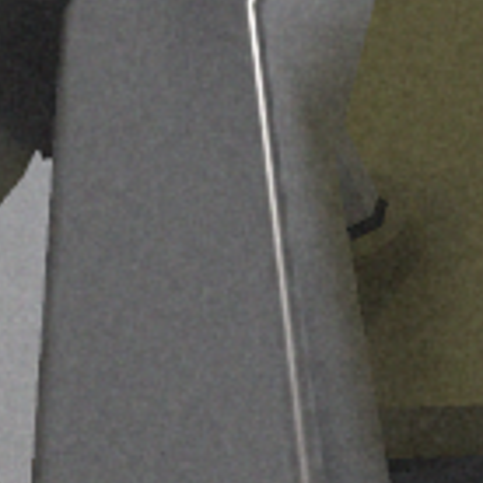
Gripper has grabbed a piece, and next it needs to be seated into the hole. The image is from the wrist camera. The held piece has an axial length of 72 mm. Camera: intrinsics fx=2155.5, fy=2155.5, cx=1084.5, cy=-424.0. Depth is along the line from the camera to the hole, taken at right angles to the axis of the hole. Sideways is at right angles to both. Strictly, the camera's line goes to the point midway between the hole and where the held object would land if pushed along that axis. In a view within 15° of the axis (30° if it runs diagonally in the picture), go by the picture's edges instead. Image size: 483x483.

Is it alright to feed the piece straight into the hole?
Yes. It's lined up and straight, so guide it straight in.
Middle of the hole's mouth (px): (360, 215)
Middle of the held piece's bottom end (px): (354, 207)
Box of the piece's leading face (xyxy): [331, 187, 378, 228]
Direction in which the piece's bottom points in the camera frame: [0.09, 0.77, 0.63]
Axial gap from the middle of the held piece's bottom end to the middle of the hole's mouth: 1.2 mm
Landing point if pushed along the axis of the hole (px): (359, 217)
